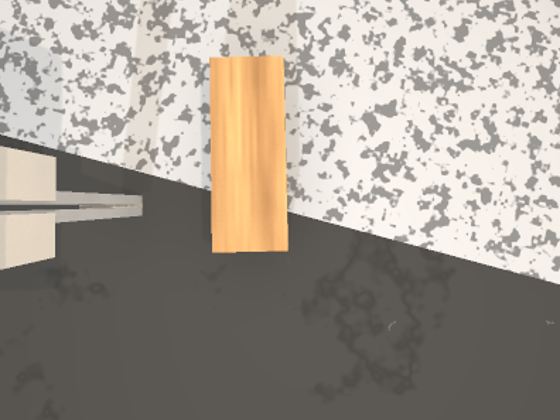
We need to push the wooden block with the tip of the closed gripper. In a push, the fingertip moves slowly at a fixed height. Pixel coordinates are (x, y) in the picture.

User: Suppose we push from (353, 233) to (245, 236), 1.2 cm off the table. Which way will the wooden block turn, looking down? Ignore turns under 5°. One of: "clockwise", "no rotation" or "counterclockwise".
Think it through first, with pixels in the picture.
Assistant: In the picture, it goes mostly left.
The center of mass is at (251, 156).
The push's line passes below the center of mass.
Pushing left, below the center of mass, turns it clockwise.
Answer: clockwise
